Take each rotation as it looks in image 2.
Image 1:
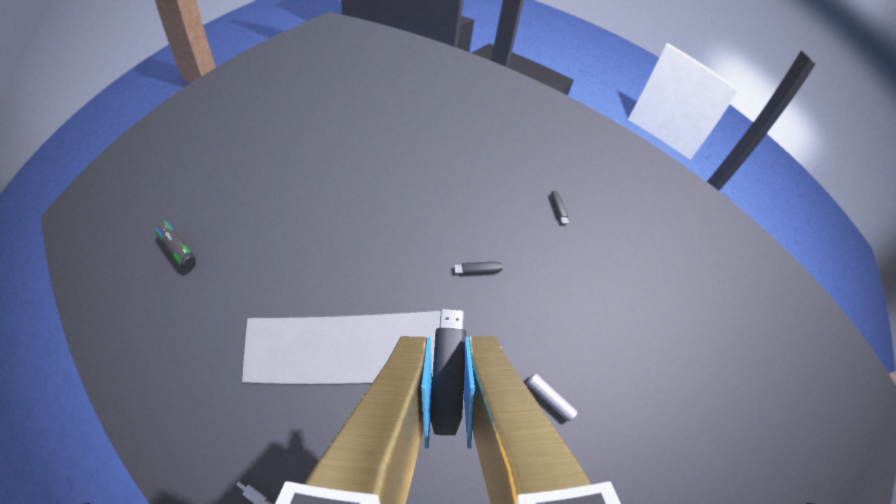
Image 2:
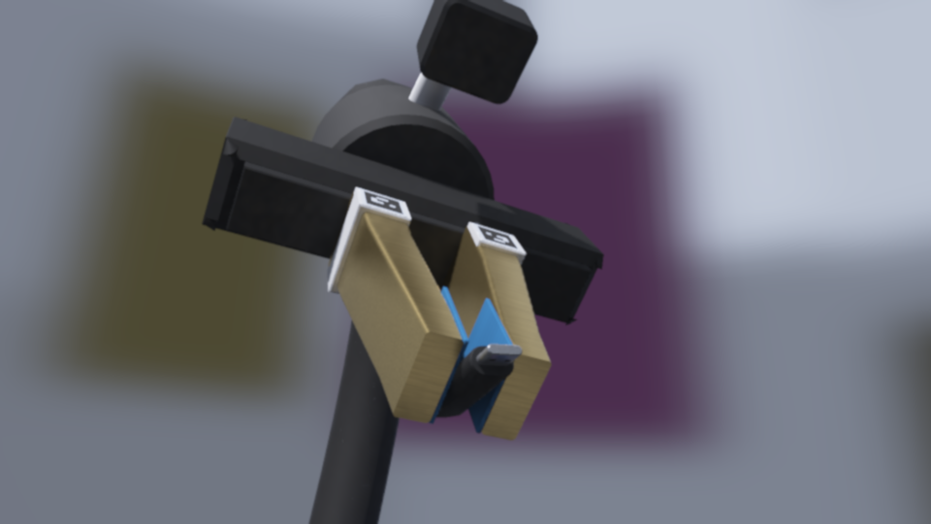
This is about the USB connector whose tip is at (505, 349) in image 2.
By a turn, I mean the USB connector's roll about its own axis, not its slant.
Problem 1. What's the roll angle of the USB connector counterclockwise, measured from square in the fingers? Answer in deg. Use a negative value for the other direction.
9
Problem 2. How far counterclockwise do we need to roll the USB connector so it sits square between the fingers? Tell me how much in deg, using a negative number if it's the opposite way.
-9
